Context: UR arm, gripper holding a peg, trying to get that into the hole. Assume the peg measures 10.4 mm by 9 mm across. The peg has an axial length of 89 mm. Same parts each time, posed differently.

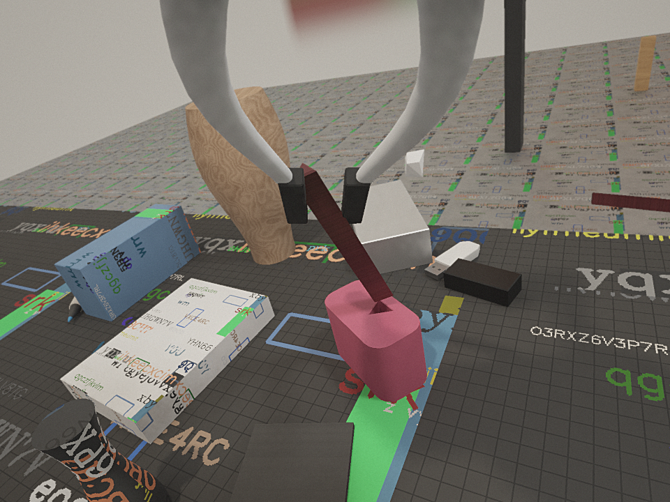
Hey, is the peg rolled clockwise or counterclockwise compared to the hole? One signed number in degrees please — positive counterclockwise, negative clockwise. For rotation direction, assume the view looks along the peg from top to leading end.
1
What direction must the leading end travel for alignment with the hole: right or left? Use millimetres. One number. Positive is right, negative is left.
-3.0
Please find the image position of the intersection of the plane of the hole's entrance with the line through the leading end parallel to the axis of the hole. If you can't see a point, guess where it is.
[385, 304]

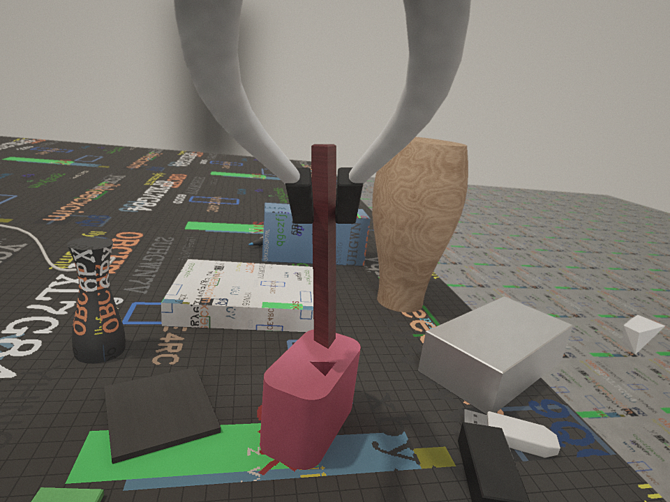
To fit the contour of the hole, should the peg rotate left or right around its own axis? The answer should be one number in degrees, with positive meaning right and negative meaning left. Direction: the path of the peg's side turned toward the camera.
-4
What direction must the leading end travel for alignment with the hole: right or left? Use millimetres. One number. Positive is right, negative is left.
0.1
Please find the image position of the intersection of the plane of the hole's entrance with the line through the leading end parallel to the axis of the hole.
[323, 365]

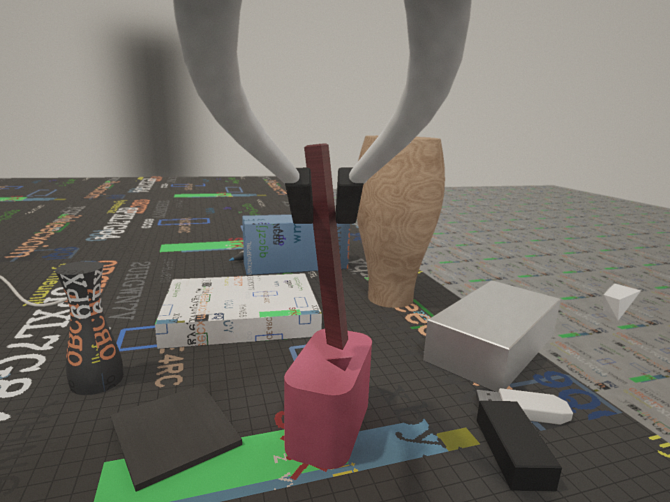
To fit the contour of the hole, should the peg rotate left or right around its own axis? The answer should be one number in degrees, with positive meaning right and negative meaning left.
-1
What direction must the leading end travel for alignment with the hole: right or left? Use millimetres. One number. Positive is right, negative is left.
1.0
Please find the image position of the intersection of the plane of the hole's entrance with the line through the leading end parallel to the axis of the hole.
[338, 365]

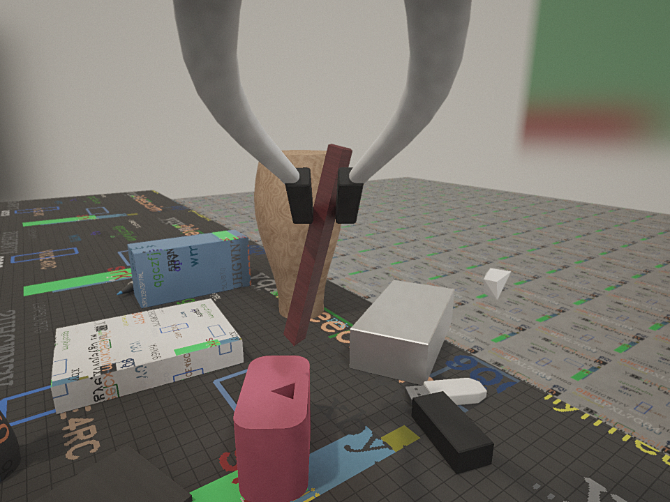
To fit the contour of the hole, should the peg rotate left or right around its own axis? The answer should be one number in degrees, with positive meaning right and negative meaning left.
27
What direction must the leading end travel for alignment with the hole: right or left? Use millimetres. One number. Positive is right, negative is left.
-4.3
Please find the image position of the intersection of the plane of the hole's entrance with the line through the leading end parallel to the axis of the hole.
[295, 384]

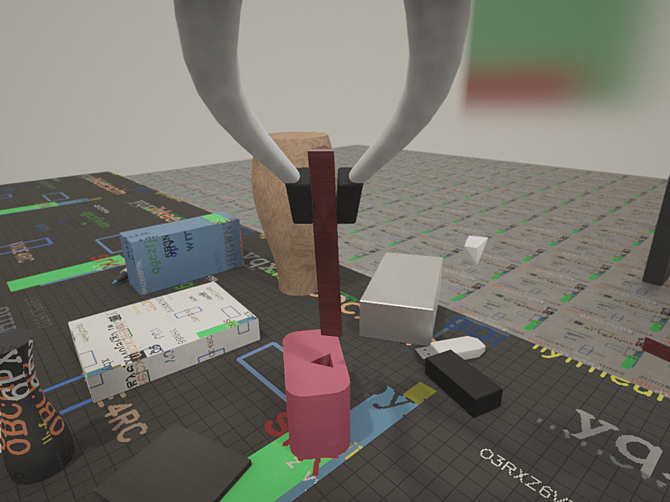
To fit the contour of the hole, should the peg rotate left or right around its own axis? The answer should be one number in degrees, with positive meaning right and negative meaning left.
-10
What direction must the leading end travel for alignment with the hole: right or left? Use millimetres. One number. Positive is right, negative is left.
-4.5
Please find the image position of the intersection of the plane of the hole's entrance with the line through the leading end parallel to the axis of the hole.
[333, 368]

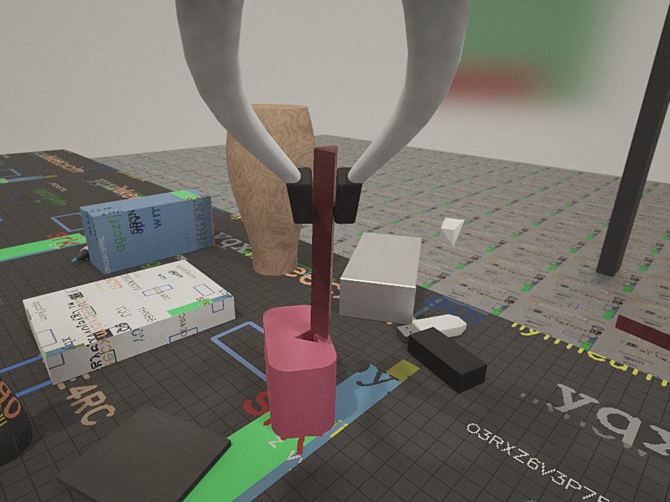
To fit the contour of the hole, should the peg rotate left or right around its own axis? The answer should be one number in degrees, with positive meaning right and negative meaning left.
18
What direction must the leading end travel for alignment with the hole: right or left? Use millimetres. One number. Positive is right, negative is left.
-6.8
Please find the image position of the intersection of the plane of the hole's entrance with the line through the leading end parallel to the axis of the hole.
[322, 338]

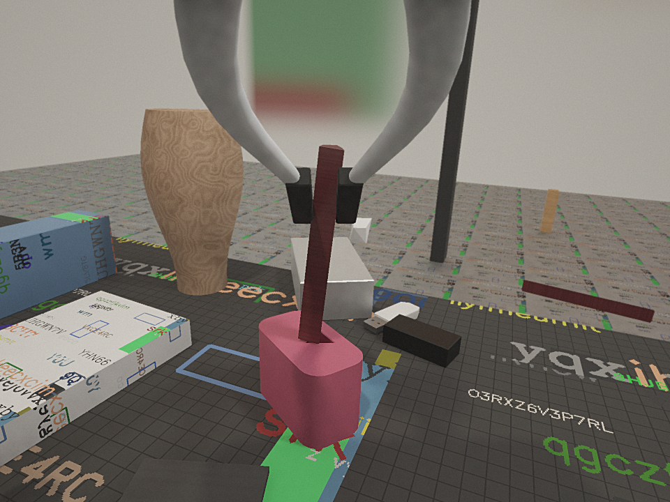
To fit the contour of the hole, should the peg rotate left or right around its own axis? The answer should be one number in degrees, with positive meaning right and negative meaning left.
19
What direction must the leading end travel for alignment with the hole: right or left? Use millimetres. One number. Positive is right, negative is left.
4.6
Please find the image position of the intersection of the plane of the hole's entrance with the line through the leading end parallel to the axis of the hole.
[310, 340]

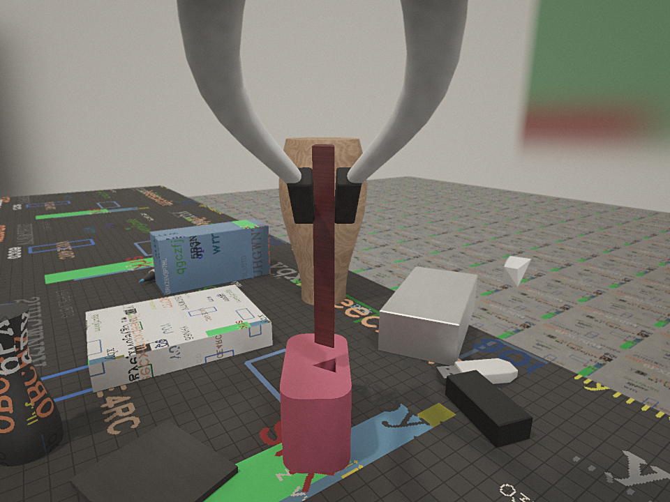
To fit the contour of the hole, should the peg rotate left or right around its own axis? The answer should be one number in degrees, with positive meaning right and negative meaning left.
0
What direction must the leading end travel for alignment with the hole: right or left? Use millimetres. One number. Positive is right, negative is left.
0.0
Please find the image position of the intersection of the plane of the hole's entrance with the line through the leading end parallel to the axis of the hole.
[327, 364]
